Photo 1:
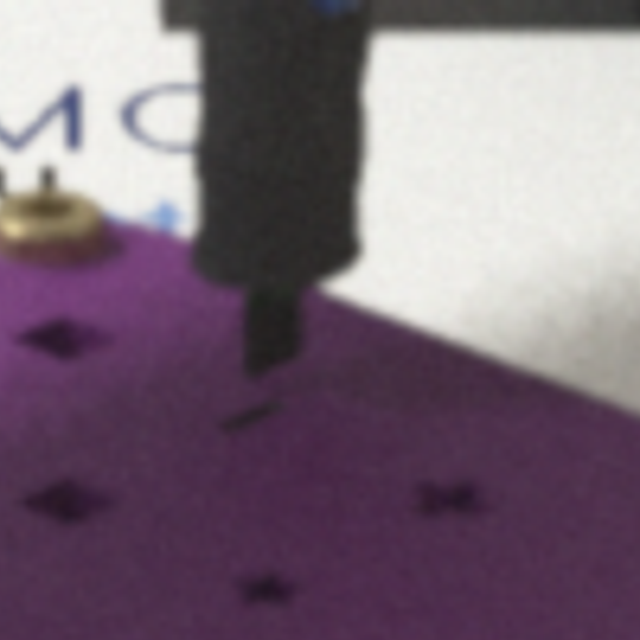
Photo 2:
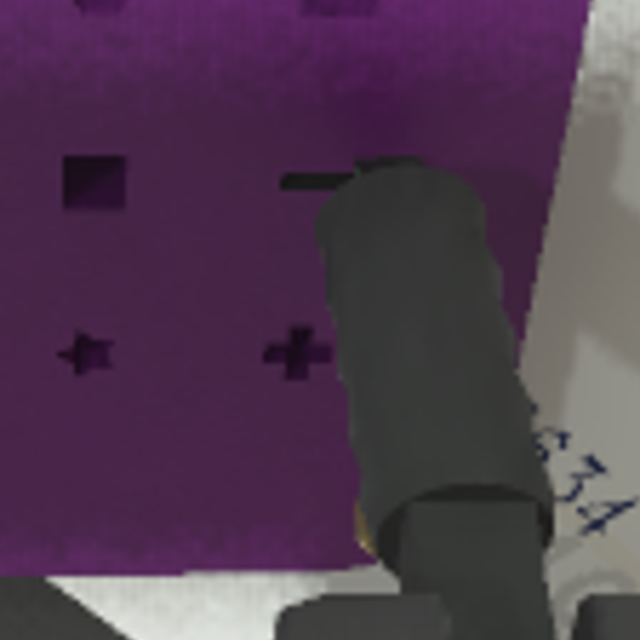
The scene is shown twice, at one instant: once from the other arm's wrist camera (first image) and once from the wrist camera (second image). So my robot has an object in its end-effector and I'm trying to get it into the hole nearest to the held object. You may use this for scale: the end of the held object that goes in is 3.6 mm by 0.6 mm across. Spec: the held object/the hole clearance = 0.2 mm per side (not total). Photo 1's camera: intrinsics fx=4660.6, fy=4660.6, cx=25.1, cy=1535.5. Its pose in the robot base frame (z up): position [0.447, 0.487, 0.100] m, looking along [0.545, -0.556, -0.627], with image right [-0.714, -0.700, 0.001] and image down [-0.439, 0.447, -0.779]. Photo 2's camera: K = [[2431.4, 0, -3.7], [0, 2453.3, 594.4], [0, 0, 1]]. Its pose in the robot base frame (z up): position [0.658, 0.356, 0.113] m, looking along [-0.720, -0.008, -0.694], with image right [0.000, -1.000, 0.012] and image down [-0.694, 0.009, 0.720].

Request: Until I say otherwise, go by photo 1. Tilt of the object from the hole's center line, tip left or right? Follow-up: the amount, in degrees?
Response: 0°
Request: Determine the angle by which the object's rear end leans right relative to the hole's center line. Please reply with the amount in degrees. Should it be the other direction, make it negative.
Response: 0
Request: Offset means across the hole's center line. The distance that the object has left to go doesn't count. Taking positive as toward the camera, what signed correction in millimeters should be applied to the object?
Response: +4 mm
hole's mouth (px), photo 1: (252, 416)
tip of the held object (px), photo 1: (272, 367)
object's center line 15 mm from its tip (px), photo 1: (284, 52)
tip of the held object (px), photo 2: (386, 161)
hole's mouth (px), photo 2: (318, 181)
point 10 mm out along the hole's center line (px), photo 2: (338, 299)
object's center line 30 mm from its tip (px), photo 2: (470, 564)
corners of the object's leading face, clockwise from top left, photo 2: (353, 157), (420, 156), (418, 165), (352, 165)
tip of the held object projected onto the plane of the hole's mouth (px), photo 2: (384, 153)
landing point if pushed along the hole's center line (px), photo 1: (271, 381)
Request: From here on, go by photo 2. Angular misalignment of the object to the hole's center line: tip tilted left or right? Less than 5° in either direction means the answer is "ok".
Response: ok
